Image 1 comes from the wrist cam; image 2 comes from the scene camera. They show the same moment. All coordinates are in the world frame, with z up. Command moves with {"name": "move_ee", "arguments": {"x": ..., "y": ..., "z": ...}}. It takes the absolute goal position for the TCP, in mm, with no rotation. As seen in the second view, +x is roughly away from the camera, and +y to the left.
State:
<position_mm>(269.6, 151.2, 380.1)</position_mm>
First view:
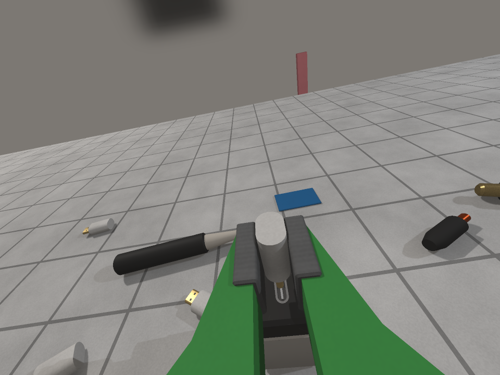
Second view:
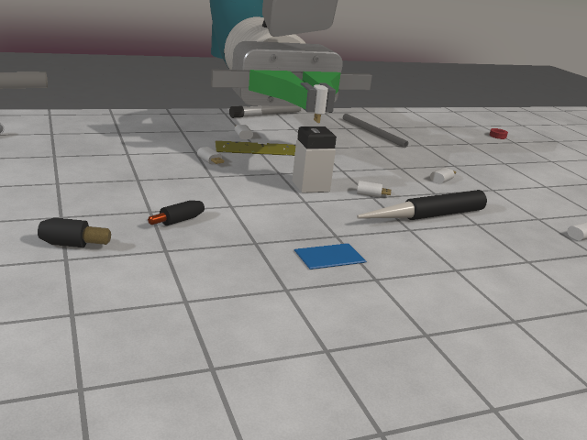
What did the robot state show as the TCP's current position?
(269.6, 151.2, 380.1)
